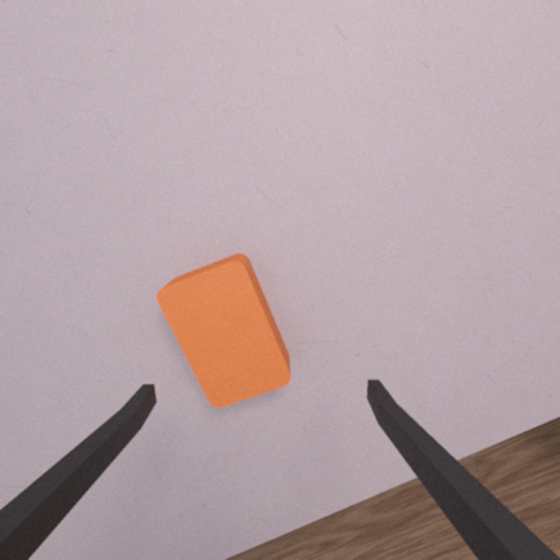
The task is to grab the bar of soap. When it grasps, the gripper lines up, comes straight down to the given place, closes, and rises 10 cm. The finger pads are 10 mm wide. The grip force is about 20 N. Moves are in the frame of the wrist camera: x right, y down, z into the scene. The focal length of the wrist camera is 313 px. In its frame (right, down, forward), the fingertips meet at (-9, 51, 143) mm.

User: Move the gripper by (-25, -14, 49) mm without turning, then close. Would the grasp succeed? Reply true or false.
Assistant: true
